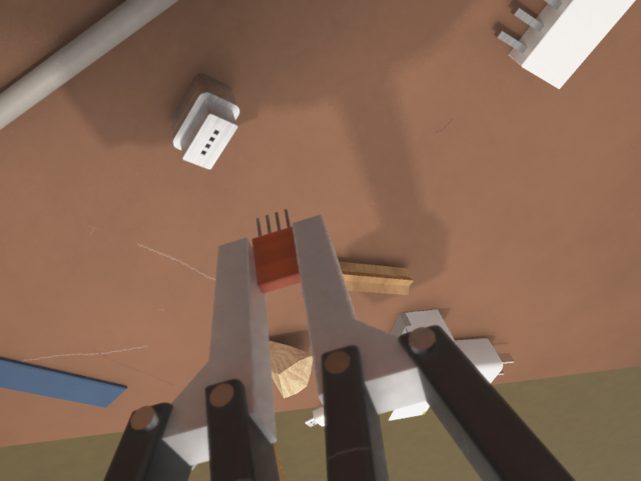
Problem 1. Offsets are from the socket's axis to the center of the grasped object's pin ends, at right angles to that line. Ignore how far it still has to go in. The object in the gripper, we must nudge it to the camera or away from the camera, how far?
To the camera, 4.9 mm.

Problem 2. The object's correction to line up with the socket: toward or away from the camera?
Toward

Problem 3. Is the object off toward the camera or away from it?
away

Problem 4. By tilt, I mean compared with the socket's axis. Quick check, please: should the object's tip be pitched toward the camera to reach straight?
No

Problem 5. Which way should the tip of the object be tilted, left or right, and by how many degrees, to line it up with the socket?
Left, 6 degrees

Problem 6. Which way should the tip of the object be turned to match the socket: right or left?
Left

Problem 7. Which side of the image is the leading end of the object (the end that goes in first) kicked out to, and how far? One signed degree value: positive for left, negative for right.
-6°

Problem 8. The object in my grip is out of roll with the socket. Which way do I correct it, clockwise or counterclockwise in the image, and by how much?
Counterclockwise, by 38°.

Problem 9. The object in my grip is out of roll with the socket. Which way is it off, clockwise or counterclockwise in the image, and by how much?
Clockwise, by 38°.

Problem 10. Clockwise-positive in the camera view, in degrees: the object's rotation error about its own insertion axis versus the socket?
38°

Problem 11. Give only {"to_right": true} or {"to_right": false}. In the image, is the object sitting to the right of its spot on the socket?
{"to_right": true}
